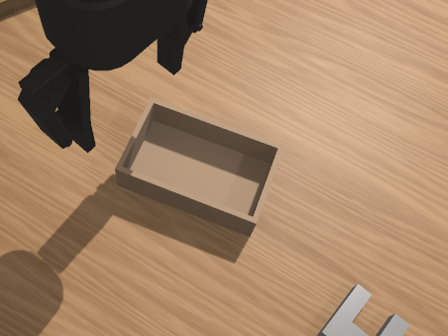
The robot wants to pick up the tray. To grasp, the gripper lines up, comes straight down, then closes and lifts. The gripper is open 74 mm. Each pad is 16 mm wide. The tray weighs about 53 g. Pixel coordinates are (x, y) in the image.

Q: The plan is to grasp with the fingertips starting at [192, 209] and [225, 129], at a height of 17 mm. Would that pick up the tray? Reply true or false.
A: true
